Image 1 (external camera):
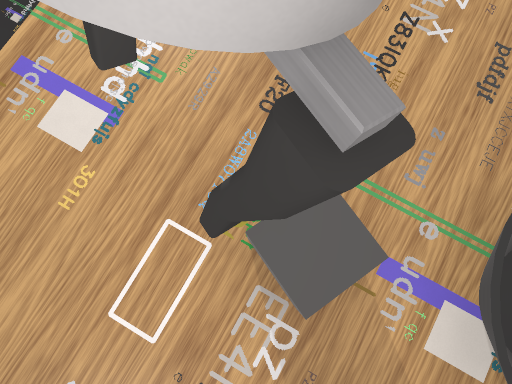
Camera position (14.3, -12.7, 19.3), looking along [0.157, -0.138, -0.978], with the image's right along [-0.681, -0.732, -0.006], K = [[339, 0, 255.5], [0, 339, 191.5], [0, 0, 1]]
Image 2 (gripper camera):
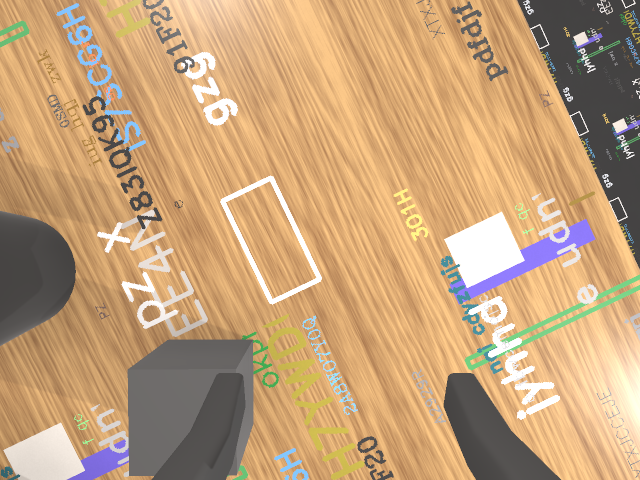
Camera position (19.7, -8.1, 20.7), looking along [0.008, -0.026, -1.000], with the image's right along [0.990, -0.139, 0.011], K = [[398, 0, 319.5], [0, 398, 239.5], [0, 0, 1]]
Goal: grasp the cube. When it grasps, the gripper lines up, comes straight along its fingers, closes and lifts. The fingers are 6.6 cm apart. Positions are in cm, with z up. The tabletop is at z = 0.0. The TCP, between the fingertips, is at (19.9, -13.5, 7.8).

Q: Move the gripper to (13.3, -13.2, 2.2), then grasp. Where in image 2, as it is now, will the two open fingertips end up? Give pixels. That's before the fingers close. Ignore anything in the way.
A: (123, 358) and (265, 359)

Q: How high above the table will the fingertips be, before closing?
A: 2.2 cm

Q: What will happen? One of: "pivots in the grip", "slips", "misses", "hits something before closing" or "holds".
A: holds

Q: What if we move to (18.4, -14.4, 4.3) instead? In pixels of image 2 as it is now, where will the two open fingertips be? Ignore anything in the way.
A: (226, 384) and (384, 384)

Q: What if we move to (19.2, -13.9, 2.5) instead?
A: (251, 357) and (395, 357)

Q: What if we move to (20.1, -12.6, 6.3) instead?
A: (252, 352) and (433, 352)

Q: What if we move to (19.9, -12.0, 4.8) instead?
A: (252, 326) and (416, 326)

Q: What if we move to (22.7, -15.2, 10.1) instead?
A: (339, 473) and (581, 473)
